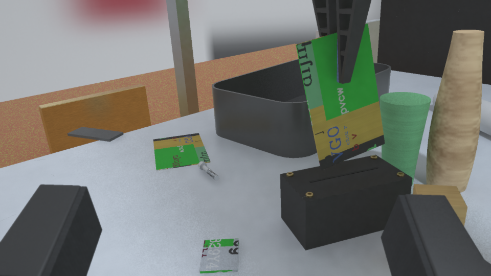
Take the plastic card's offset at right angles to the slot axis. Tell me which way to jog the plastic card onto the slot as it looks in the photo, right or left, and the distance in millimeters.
Left, 5.3 millimeters

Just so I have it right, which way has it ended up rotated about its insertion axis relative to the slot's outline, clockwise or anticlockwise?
Anticlockwise

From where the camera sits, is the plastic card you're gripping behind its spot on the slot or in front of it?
Behind

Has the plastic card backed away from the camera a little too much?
Yes

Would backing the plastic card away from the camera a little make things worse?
Yes

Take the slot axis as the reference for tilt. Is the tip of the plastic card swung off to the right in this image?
Yes.

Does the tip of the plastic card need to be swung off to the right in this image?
No.
